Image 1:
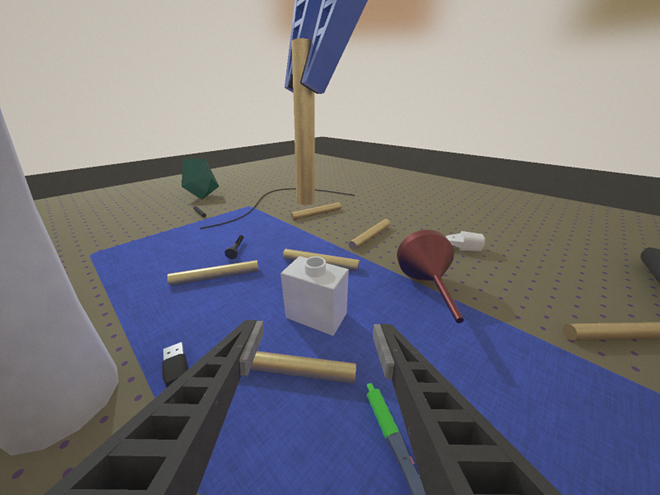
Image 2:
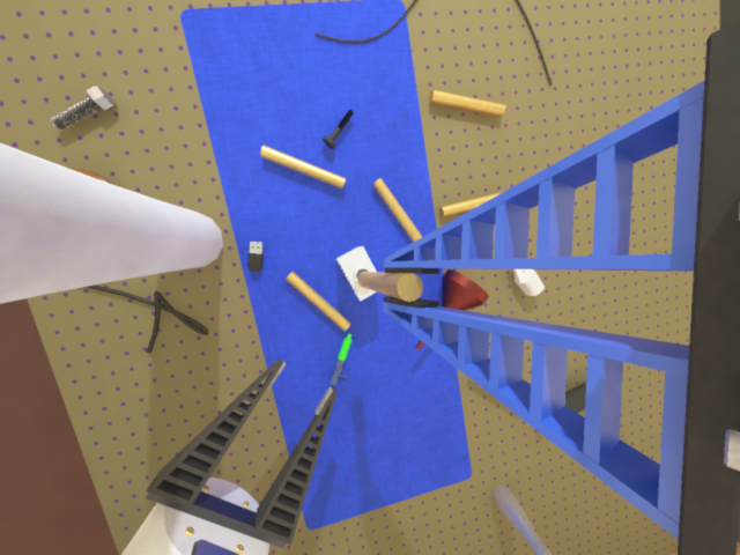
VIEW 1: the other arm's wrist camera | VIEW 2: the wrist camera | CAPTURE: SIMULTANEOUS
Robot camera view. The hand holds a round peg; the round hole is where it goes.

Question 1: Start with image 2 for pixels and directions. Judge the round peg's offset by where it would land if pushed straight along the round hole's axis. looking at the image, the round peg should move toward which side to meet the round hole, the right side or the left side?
the right side
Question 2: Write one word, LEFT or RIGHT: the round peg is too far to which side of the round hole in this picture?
LEFT
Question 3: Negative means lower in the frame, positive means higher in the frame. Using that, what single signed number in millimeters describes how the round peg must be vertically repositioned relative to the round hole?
-1.7 mm
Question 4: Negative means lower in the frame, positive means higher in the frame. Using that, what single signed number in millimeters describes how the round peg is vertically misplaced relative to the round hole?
+1.7 mm
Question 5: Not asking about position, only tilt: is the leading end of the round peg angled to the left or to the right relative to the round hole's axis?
left
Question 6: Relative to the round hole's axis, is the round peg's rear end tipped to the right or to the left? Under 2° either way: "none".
right
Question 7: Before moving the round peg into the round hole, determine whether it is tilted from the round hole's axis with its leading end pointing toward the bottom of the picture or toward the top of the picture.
down
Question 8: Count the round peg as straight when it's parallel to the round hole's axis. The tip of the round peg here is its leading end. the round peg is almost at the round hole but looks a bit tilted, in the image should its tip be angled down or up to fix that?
its tip should be angled up.
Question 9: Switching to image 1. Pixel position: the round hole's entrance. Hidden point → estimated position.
(315, 261)
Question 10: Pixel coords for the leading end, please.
(305, 202)
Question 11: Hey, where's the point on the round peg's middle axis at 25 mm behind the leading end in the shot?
(305, 162)
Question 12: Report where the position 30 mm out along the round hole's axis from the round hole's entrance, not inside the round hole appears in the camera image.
(313, 225)
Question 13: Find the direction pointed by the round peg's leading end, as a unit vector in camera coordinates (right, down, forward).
[-0.02, 0.92, 0.40]
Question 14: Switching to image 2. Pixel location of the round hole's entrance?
(363, 275)
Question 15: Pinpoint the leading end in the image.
(365, 279)
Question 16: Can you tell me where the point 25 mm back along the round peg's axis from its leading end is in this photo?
(374, 281)
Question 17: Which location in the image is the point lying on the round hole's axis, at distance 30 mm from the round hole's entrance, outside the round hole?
(368, 279)
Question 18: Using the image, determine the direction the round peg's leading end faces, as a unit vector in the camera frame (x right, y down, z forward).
[-0.24, -0.03, 0.97]
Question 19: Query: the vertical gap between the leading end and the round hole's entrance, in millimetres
47.1 mm
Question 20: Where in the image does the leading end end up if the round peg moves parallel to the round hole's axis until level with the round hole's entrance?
(358, 273)
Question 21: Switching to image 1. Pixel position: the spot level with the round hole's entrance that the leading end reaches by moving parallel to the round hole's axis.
(308, 263)
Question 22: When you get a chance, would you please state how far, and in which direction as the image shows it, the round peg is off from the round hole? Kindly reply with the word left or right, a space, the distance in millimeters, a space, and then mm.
left 4.9 mm
